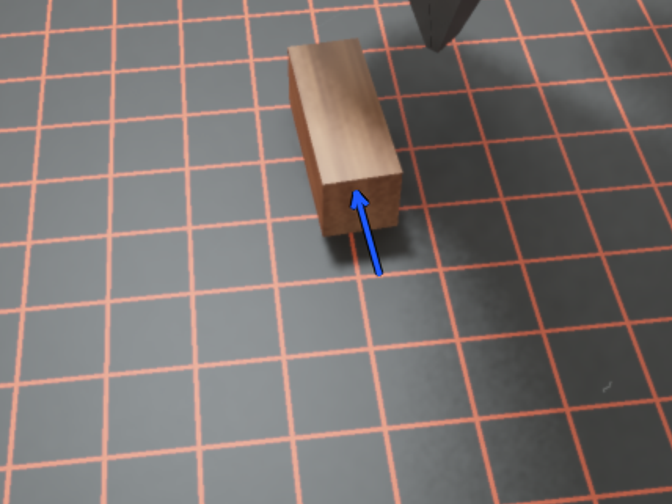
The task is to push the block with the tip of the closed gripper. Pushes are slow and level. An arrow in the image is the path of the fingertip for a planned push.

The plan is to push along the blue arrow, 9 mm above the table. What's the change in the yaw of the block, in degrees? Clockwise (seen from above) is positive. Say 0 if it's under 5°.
0
